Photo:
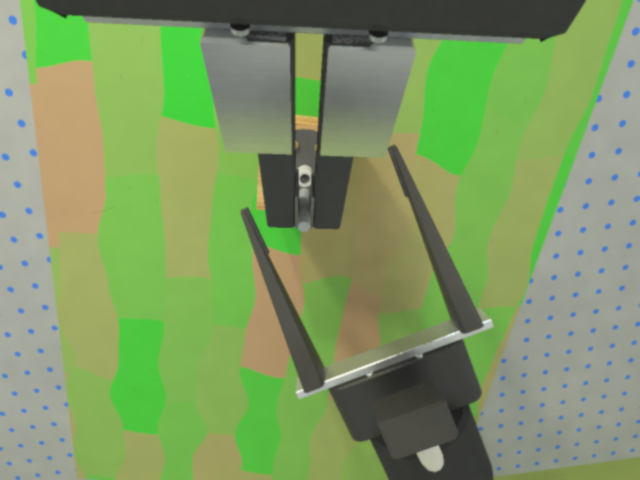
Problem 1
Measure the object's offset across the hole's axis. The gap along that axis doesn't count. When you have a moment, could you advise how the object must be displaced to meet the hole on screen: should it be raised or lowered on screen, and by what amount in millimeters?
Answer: Raised, 2.5 mm

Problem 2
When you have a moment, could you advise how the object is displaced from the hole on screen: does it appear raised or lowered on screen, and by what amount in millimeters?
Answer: Lowered, 2.5 mm

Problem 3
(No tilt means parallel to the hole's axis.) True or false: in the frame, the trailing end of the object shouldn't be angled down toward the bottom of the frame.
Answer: True
